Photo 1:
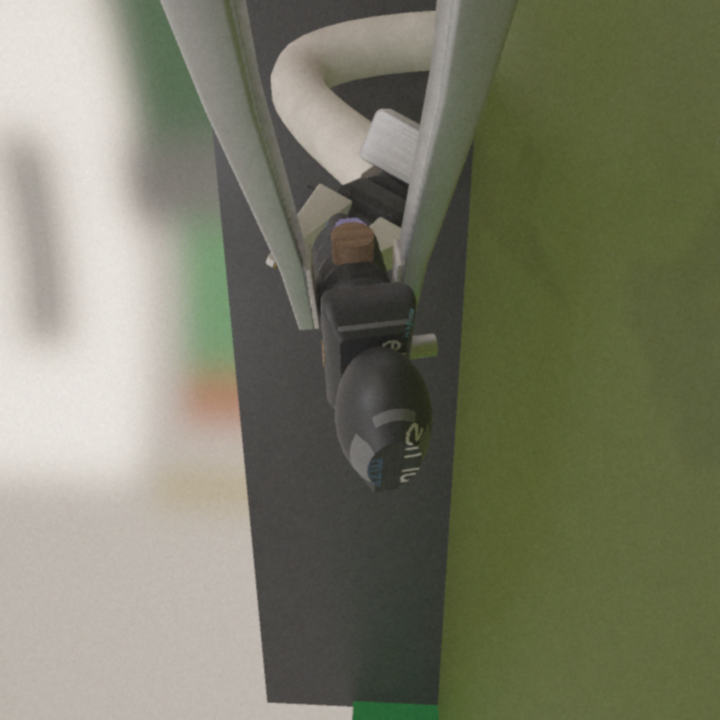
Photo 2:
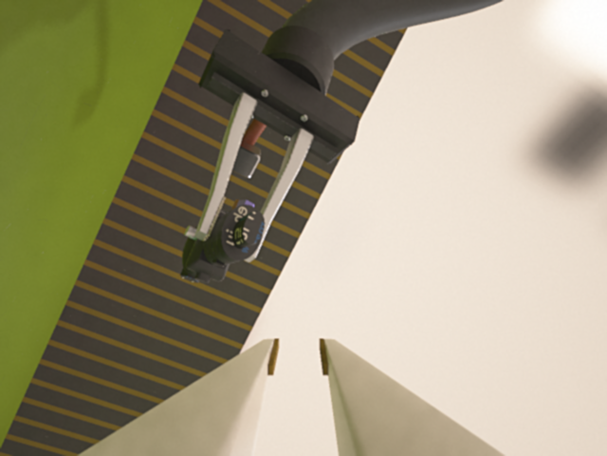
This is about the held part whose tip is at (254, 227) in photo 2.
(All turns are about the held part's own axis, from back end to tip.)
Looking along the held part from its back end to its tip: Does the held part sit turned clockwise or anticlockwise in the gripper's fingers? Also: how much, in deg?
2° clockwise
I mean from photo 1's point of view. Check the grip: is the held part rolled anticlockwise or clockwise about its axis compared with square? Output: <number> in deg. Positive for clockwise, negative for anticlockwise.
2
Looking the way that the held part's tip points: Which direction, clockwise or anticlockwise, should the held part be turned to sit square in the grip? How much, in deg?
2° anticlockwise
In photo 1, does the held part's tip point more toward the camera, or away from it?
Away
